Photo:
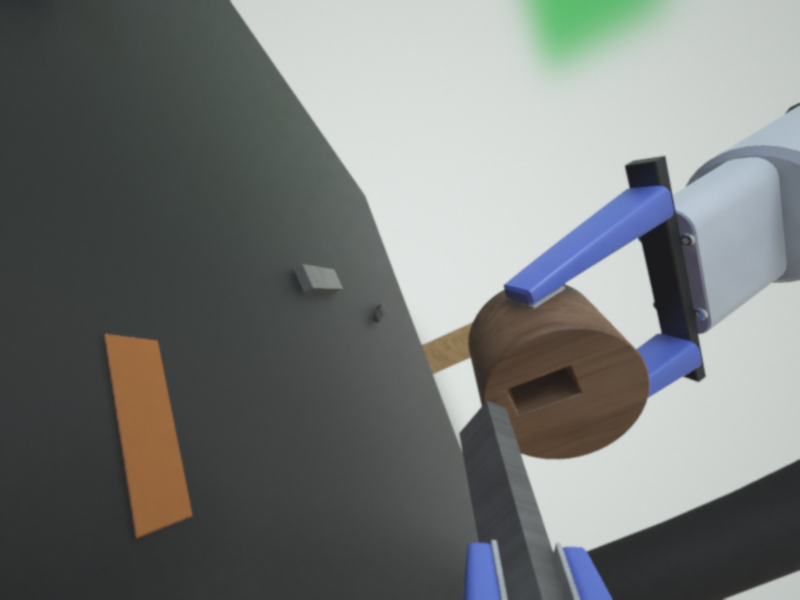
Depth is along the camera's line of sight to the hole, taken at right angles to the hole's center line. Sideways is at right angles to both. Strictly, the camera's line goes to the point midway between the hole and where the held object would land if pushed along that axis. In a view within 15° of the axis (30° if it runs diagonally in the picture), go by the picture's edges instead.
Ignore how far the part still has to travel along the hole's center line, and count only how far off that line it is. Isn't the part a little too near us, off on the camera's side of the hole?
No
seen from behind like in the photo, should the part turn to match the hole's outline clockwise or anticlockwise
clockwise
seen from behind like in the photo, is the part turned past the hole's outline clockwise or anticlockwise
anticlockwise
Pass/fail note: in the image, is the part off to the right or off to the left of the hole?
Off to the left
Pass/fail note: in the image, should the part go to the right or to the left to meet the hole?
To the right
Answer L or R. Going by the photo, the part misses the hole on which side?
L
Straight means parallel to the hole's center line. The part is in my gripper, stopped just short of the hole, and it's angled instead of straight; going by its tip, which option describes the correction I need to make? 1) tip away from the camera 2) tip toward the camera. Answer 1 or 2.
1
